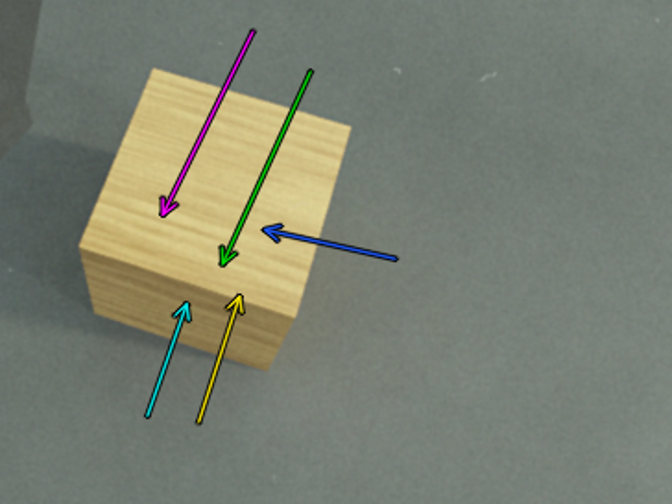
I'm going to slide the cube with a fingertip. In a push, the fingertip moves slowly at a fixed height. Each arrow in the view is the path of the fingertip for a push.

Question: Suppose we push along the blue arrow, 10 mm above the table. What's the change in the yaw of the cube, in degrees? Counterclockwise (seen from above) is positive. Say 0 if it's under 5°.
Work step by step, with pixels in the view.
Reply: The push goes from (395, 258) to (264, 229).
In the view, it goes mostly left.
The center of mass is at (213, 227). Projected to the push's height, it's at (209, 247).
The push's line passes above the center of mass.
Pushing left, above the center of mass, turns it counterclockwise.
Answer: 26
